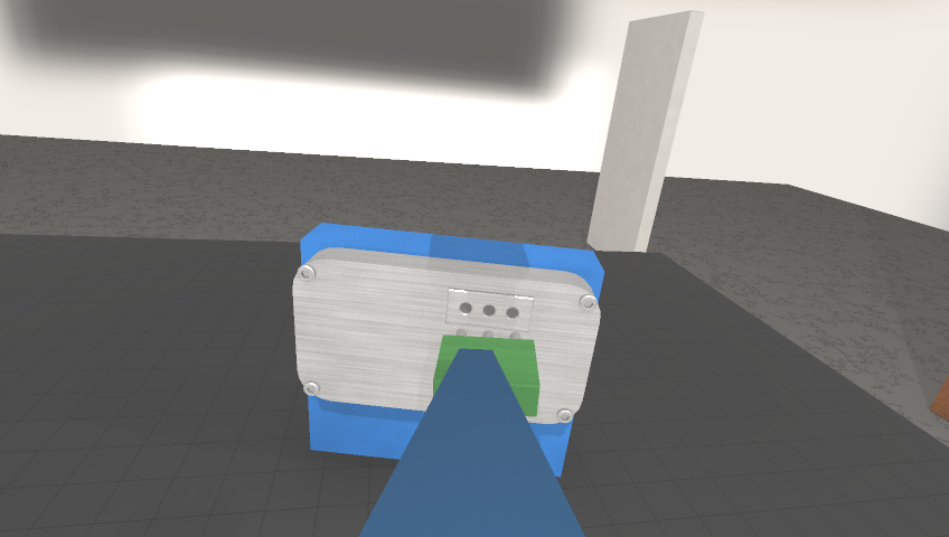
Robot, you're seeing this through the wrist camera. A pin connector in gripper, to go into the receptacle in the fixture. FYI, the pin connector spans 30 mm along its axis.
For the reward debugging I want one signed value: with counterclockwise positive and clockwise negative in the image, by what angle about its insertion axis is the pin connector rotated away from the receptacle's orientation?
3°

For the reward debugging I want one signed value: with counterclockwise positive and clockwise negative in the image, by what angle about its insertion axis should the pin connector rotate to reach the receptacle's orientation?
-3°

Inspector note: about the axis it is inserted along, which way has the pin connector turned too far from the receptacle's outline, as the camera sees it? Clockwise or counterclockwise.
counterclockwise

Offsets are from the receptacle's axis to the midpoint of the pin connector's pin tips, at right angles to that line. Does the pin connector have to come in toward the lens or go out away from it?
out
